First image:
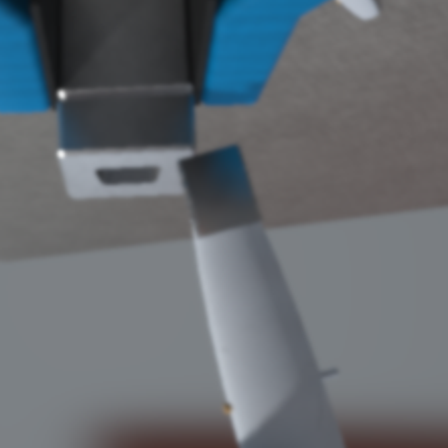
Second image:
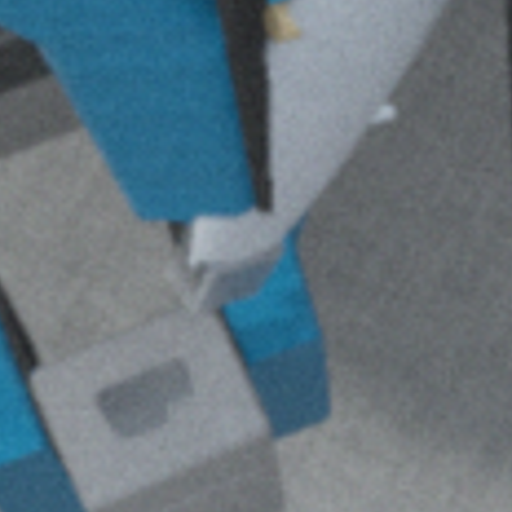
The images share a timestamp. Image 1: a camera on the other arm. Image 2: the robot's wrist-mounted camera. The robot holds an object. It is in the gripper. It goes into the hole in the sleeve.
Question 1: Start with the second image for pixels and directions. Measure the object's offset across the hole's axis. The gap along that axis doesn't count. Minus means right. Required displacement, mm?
8.0 mm
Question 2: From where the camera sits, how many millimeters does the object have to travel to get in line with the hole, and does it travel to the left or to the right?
8.0 mm, to the left
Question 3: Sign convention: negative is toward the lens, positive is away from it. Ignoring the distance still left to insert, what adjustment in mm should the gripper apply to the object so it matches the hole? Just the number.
-7.6
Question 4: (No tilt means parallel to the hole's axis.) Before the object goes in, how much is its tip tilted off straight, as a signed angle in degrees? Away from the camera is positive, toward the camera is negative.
+9°
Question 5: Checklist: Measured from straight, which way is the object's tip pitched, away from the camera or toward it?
The tip is pitched 9° away from the camera.
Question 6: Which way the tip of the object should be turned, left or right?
It should be turned to the right.
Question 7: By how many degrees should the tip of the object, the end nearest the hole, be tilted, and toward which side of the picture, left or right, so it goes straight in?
15° to the right
